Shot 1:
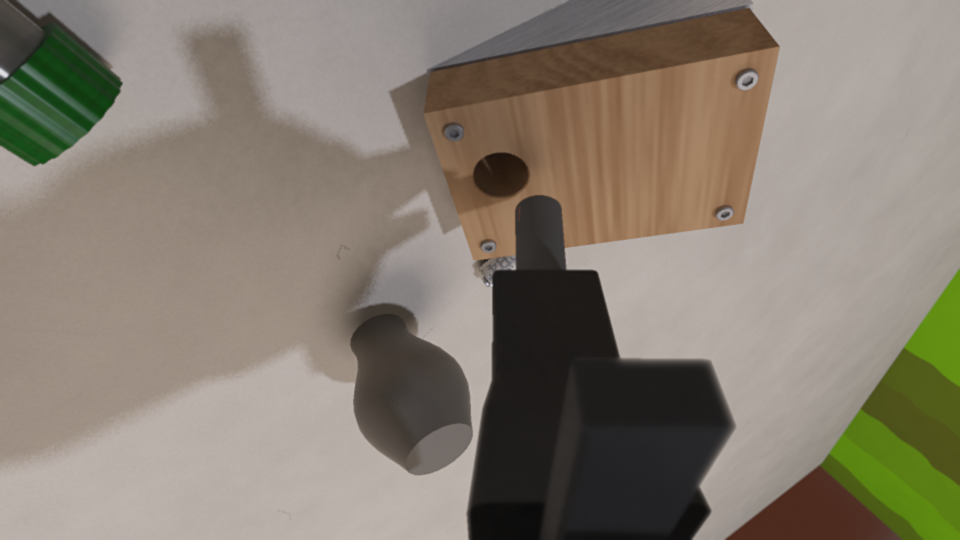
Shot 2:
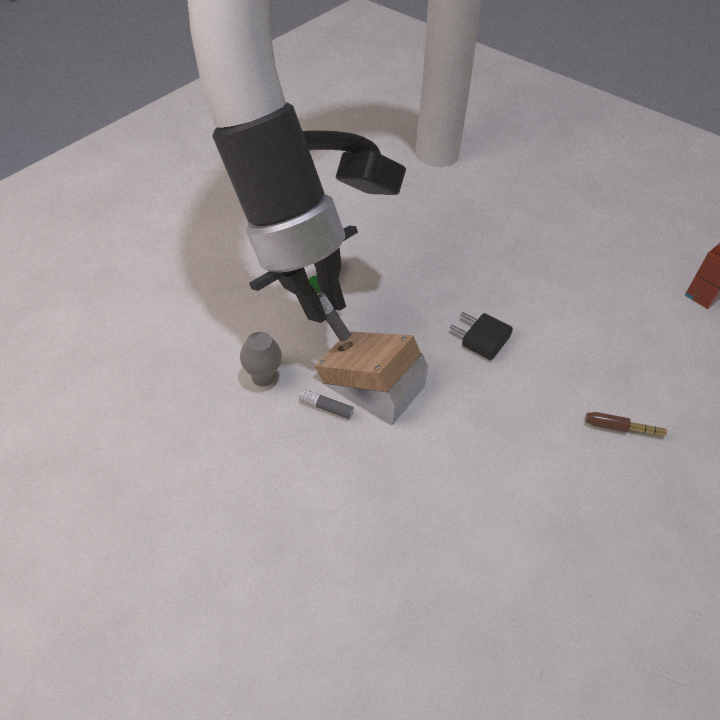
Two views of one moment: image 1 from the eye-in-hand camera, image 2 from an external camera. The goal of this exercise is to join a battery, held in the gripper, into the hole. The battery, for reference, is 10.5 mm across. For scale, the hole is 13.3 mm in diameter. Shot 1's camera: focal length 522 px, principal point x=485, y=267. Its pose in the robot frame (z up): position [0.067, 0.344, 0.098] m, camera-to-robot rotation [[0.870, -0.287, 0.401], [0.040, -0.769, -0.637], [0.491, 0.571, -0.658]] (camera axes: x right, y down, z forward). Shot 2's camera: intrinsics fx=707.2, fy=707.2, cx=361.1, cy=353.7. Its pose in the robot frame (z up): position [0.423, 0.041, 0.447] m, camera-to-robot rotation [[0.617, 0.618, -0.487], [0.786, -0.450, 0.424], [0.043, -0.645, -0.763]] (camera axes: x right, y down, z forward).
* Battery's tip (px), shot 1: x=538, y=209
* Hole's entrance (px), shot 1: x=500, y=176
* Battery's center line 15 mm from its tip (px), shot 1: x=540, y=263
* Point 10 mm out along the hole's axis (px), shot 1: x=501, y=203
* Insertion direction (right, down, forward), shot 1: [0.01, -0.74, 0.67]
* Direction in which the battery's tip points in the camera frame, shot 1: [0.03, -0.82, 0.58]
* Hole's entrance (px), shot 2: x=345, y=346
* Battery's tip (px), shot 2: x=345, y=337
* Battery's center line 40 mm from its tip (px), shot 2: x=320, y=299
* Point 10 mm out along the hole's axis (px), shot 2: x=340, y=336
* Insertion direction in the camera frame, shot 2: [0.38, 0.79, 0.48]
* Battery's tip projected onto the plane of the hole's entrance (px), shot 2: x=350, y=348
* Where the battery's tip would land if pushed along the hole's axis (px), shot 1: x=535, y=178
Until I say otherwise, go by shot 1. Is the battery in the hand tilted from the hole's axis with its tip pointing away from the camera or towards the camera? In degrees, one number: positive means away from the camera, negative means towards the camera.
-6
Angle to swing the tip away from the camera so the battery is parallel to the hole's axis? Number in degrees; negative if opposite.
6
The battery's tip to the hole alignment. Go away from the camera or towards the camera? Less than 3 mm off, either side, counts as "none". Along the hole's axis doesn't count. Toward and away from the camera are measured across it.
none
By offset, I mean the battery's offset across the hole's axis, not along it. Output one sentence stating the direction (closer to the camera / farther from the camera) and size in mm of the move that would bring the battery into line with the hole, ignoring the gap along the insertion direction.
Move it 1.1 mm closer to the camera.
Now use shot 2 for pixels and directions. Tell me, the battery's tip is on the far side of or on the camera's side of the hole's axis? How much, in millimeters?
Camera's side, 7.8 mm
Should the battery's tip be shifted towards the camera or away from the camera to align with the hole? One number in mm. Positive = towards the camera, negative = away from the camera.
-7.8
